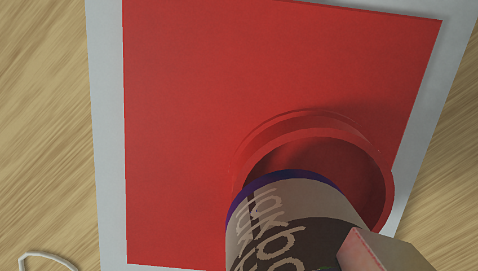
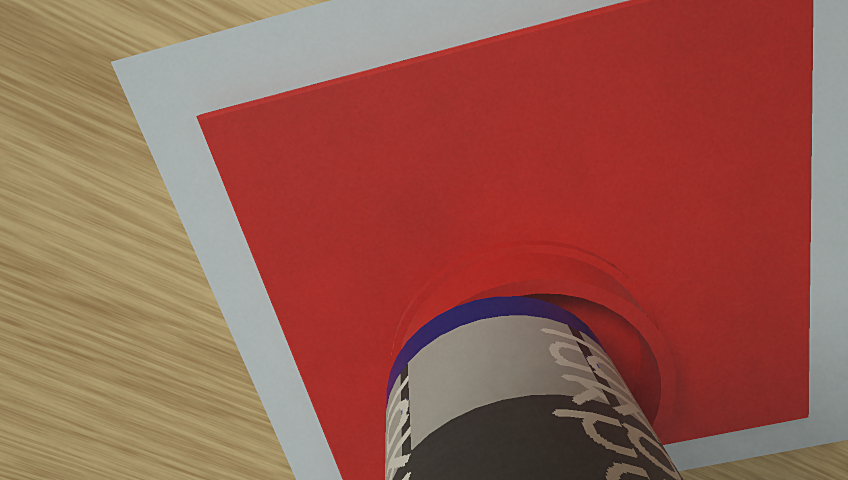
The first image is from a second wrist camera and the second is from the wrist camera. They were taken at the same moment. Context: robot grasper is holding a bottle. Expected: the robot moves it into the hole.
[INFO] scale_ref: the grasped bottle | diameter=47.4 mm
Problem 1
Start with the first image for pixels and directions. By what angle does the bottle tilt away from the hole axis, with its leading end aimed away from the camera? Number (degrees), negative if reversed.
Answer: +1
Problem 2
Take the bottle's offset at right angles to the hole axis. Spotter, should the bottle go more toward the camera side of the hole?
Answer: Yes
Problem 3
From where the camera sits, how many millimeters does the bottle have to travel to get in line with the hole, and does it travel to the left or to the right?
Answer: 11.3 mm, to the right
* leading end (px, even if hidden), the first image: [286, 222]
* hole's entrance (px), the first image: [312, 203]
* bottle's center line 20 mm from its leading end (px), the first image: [299, 259]
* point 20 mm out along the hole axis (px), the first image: [325, 239]
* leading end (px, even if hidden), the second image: [496, 387]
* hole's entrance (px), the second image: [535, 404]
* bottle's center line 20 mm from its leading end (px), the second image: [516, 459]
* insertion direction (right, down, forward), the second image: [0.00, -0.37, 0.93]
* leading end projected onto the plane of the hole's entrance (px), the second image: [495, 378]
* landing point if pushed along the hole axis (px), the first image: [285, 217]
